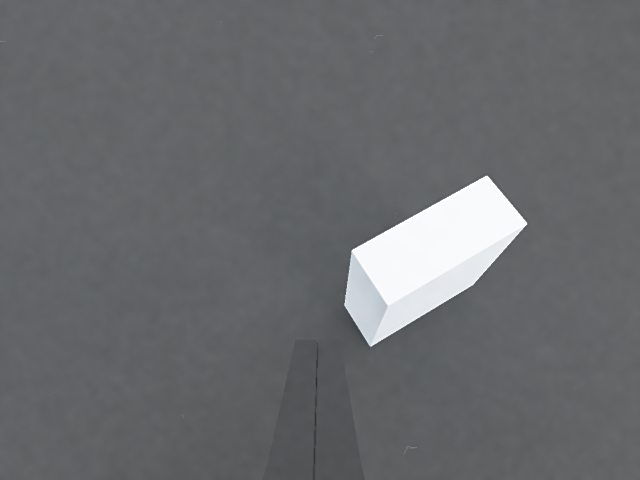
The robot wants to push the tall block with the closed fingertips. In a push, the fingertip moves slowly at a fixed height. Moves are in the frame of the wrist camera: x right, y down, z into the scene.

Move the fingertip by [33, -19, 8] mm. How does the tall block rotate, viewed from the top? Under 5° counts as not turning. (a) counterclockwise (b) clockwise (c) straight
a

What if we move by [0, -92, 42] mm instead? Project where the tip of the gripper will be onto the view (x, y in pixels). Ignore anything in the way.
[318, 94]
